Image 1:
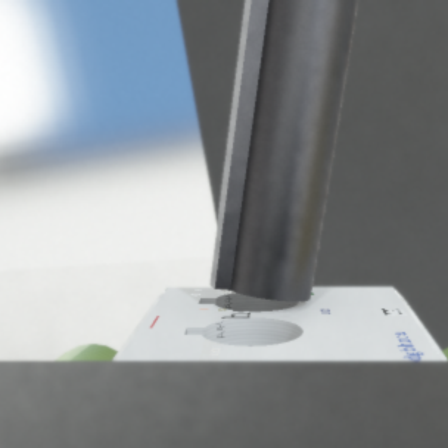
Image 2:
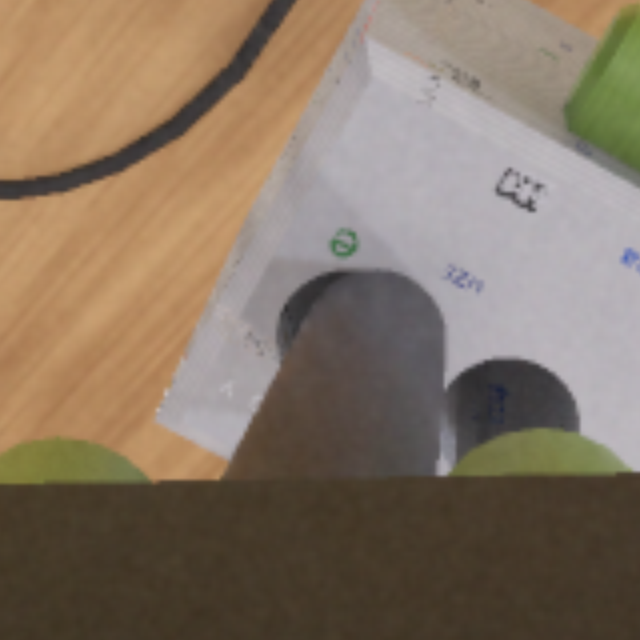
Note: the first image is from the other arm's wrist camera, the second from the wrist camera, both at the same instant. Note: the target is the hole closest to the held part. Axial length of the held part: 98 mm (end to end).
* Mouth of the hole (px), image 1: (256, 300)
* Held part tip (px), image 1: (267, 292)
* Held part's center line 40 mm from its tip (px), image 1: (305, 34)
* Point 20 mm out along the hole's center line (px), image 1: (255, 179)
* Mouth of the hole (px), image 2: (348, 339)
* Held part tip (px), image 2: (374, 340)
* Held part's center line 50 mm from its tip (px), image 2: (342, 453)
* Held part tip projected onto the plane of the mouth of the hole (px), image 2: (375, 333)
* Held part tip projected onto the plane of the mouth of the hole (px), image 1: (267, 303)

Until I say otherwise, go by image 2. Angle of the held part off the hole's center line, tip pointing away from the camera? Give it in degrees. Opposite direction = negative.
9

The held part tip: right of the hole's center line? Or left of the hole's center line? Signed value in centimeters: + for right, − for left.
0.26

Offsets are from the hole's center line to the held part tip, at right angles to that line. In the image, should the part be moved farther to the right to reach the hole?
No

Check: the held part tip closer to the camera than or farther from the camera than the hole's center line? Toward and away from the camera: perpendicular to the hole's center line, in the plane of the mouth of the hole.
Closer

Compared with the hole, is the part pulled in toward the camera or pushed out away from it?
Pulled in

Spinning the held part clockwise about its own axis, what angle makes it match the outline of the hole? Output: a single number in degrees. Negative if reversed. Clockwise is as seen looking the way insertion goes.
18

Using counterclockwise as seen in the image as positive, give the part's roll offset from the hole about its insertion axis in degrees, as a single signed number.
18
